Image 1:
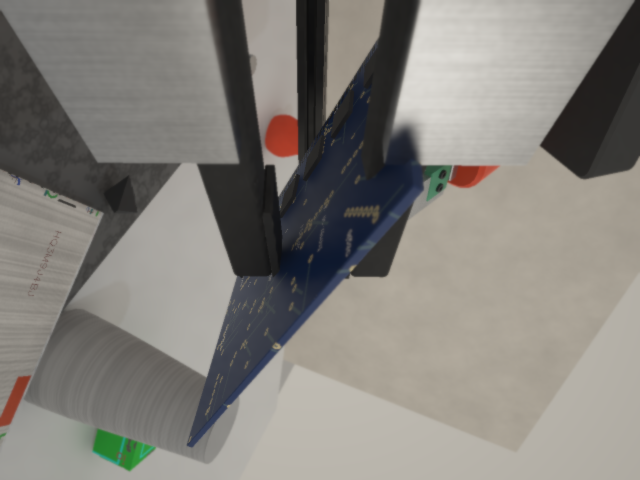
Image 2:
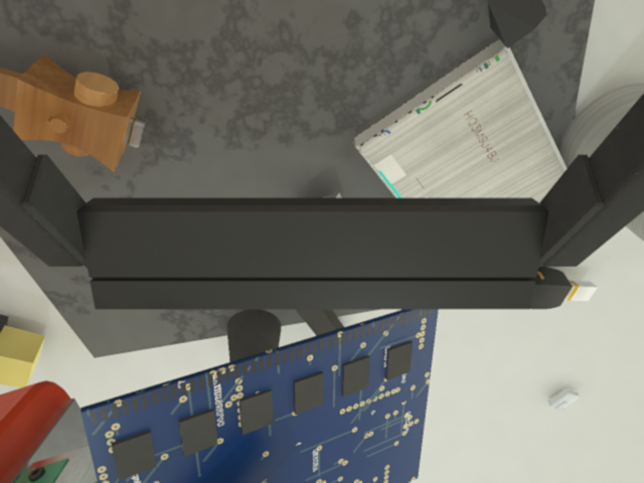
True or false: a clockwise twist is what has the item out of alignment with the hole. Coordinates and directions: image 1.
True

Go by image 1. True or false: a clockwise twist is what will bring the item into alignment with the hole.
False

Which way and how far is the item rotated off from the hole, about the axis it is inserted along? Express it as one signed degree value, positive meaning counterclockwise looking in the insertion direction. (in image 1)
-28°

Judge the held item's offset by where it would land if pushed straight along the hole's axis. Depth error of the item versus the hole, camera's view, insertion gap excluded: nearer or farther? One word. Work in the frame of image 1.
nearer

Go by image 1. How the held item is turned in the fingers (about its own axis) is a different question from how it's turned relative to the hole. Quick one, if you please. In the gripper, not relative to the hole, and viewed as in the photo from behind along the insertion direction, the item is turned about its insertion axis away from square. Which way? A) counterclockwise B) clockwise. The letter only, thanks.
B

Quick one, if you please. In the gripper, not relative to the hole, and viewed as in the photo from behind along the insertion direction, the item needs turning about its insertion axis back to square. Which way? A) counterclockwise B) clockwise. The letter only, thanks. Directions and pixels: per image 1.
A
